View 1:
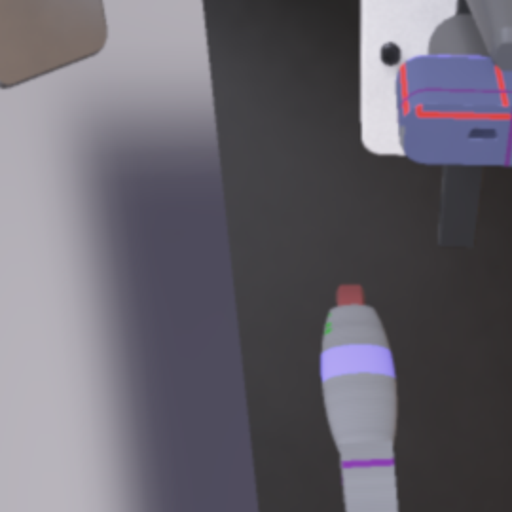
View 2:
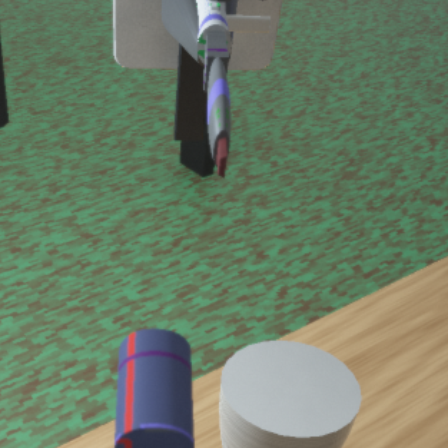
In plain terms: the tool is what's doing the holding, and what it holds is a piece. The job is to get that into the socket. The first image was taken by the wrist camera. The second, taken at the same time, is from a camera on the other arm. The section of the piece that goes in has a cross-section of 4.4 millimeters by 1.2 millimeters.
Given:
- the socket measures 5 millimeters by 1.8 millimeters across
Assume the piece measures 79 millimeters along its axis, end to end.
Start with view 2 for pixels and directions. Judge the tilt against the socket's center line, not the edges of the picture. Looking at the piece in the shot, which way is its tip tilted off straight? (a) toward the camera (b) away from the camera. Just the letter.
a

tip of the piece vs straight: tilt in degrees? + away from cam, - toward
-4°

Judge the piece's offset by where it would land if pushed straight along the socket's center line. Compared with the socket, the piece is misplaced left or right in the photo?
Right

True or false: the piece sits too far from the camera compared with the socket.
False
